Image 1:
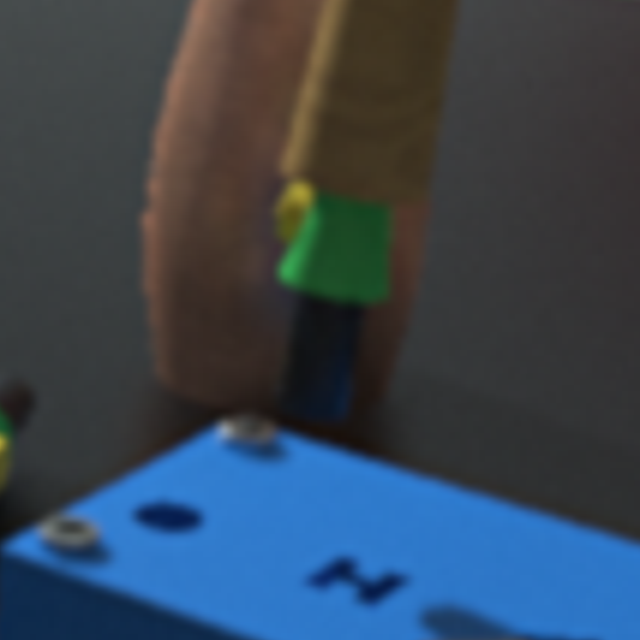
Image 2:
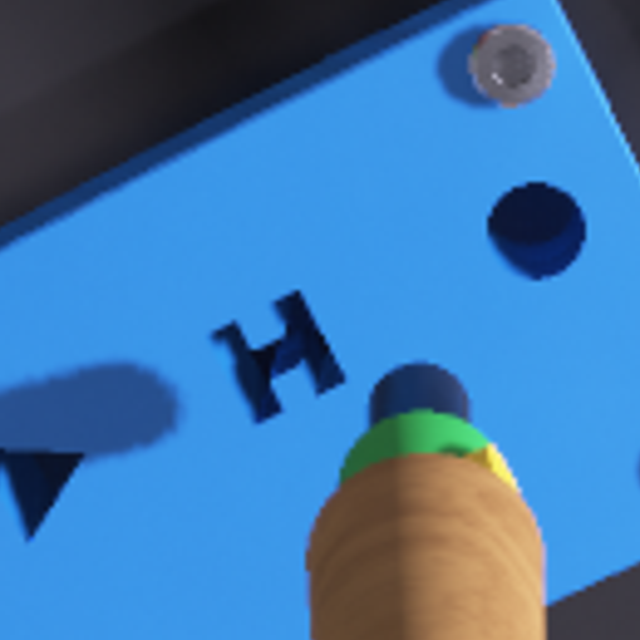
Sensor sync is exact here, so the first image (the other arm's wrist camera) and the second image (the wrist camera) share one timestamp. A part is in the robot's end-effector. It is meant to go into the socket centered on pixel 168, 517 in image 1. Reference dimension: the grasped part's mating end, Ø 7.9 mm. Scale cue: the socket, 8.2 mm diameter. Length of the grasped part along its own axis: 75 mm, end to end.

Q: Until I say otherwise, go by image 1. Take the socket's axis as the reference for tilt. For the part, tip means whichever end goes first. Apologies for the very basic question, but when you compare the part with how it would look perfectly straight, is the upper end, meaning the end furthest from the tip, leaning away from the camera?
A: Yes

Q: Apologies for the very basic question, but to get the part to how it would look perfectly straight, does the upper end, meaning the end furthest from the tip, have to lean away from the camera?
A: No

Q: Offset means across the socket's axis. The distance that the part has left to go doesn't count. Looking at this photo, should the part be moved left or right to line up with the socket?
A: It should be moved left.

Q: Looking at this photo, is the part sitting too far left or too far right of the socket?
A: It's sitting too far right.

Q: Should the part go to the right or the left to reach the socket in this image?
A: The left

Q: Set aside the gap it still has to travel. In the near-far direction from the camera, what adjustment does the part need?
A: Move it farther from the camera.

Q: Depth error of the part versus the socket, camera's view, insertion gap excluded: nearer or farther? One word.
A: nearer

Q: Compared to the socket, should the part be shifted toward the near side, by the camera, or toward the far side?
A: Toward the far side, 1.8 mm.

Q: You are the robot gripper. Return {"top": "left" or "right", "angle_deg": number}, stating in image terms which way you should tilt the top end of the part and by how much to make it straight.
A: {"top": "left", "angle_deg": 6}

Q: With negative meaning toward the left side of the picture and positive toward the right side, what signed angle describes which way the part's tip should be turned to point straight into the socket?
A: +6°
